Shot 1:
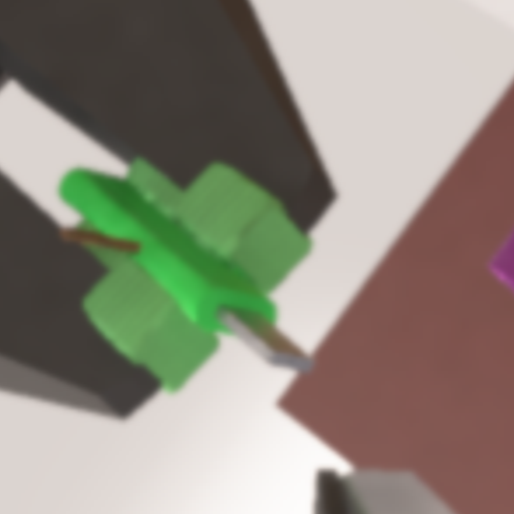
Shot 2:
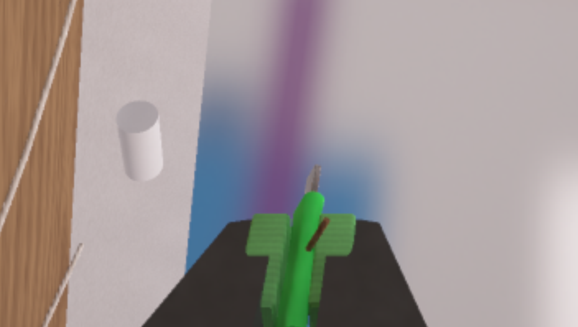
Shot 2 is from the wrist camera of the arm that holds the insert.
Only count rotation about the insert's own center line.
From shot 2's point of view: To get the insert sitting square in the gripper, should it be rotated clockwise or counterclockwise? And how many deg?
counterclockwise, 26 degrees

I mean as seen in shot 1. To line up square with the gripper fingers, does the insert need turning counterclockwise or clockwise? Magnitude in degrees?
clockwise, 26 degrees

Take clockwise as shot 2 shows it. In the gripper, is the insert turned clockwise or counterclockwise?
clockwise
